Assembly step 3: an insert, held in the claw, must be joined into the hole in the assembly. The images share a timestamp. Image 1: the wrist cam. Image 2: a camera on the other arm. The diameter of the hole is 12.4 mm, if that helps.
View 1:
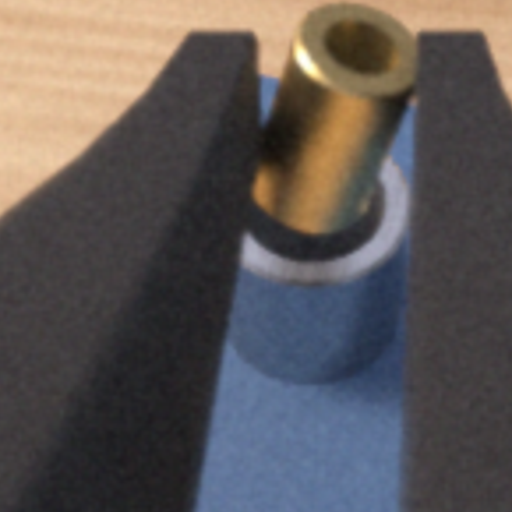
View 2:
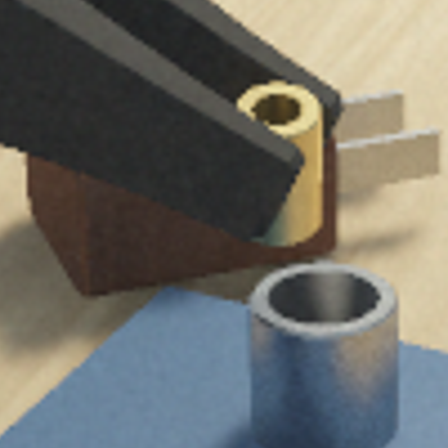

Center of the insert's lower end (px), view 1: x=310, y=183
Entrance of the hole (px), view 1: x=312, y=200
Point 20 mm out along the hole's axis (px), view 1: x=315, y=39
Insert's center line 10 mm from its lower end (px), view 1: x=343, y=95
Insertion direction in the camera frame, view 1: [-0.07, 0.66, 0.75]
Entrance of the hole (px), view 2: x=323, y=297
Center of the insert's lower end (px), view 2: x=278, y=217
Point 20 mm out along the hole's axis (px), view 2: x=321, y=132
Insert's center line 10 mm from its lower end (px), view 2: x=277, y=145
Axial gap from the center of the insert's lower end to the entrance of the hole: 9.2 mm
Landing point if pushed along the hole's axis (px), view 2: x=279, y=291
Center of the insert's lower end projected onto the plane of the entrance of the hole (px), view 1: x=309, y=251

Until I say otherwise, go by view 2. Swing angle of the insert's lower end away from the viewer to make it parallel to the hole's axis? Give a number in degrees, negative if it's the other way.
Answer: -13.6

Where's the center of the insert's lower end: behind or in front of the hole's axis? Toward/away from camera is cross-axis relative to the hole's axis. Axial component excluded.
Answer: Behind

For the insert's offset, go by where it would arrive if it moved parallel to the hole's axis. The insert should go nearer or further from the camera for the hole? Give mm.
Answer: Nearer, 1.4 mm.

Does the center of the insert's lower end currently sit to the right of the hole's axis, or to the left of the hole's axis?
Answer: Left

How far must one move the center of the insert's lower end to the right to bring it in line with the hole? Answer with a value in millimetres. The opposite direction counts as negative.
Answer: 4.8
